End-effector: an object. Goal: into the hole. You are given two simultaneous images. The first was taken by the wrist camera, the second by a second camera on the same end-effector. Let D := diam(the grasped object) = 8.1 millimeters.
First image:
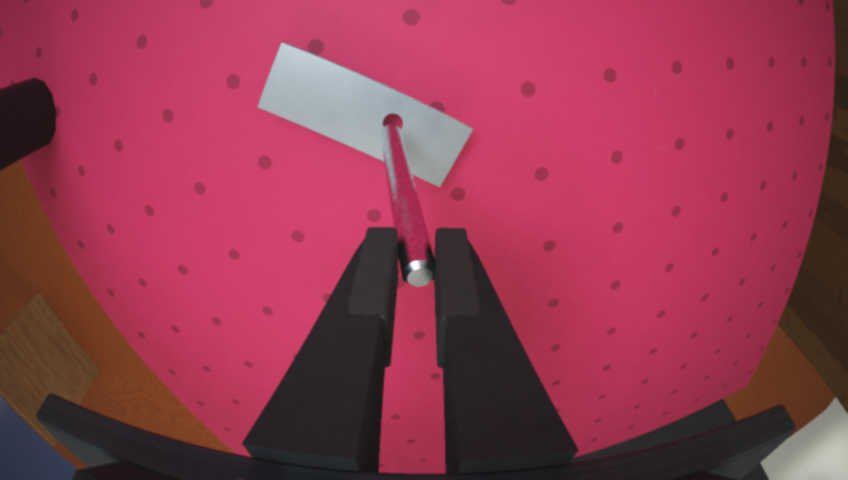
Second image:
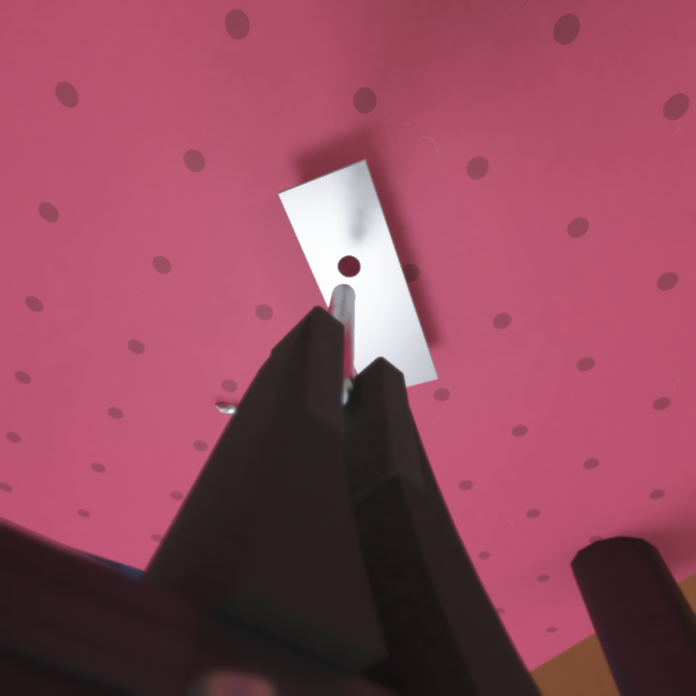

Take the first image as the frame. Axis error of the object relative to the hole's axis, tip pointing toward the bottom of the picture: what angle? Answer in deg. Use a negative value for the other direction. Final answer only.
-10
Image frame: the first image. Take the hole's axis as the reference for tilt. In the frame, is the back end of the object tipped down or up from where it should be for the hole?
down
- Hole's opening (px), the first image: (392, 123)
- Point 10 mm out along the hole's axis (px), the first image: (391, 128)
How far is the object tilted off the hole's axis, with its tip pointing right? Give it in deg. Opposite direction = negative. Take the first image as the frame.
-7
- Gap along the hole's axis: 23.0 mm
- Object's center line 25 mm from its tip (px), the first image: (396, 162)
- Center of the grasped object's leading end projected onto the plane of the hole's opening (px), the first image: (393, 120)
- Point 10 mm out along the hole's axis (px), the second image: (347, 277)
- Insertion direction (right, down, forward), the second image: [0.05, -0.53, 0.85]
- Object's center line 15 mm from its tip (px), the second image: (342, 305)
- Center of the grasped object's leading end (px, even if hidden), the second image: (343, 294)
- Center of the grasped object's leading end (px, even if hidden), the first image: (390, 132)
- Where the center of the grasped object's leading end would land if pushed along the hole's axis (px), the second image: (347, 268)
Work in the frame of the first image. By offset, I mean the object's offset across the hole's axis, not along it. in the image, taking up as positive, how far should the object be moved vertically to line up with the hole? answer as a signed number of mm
-1.1 mm
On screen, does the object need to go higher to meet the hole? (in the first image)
No
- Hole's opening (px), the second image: (349, 266)
